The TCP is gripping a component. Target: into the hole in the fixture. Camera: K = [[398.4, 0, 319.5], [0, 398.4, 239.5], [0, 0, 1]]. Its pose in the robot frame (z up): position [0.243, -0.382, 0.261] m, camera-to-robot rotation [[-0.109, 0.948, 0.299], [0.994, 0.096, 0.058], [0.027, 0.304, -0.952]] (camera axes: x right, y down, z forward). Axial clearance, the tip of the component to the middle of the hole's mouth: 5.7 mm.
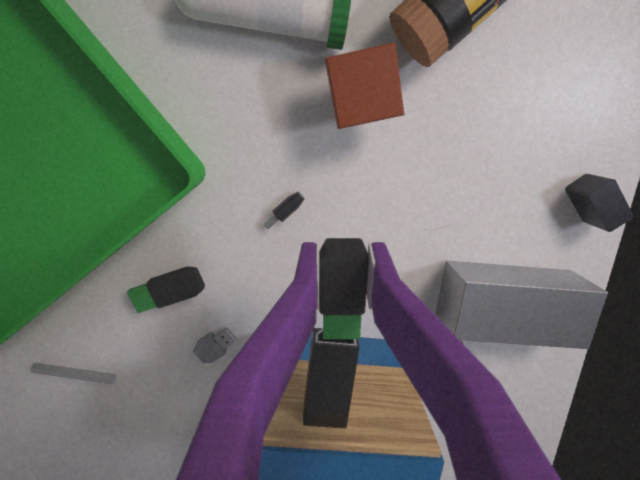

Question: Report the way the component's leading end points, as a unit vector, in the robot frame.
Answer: [0.97, 0.11, -0.22]
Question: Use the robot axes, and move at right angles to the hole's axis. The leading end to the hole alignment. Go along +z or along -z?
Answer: -z
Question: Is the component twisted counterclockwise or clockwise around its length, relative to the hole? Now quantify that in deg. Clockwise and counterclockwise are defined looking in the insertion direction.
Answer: clockwise, 1°
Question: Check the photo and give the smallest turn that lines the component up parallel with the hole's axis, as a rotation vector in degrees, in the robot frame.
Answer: [0, -13, -7]
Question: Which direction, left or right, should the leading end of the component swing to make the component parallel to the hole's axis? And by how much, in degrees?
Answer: left, 5°
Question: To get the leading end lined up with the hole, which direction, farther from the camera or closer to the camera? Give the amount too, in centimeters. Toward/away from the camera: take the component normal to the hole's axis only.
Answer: farther, 0.41 cm
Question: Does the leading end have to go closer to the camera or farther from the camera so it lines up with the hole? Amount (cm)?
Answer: farther, 0.41 cm
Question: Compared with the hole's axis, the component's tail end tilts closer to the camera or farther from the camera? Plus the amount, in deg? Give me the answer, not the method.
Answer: closer, 14°
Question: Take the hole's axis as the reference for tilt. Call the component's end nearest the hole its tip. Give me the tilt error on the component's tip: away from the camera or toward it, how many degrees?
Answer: Away from the camera, 14°
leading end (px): (341, 331)
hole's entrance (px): (335, 337)
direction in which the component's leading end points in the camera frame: [0.00, 0.86, 0.51]
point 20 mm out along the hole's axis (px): (340, 300)
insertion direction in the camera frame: [-0.11, 0.95, 0.30]
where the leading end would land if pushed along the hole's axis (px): (339, 342)
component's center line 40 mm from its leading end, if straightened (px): (352, 252)
